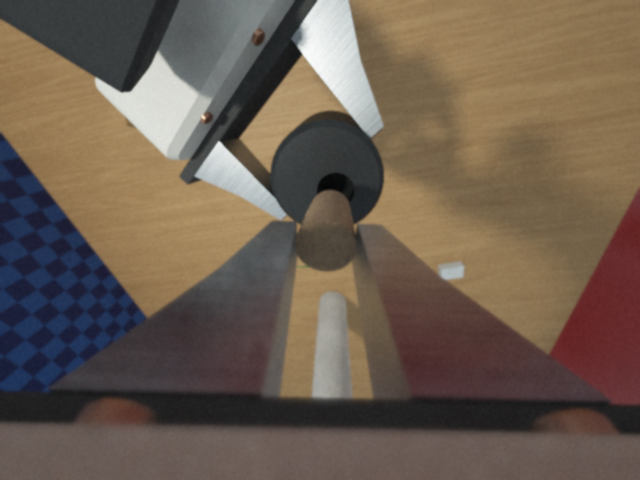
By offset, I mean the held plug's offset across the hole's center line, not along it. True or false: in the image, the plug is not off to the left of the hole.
False
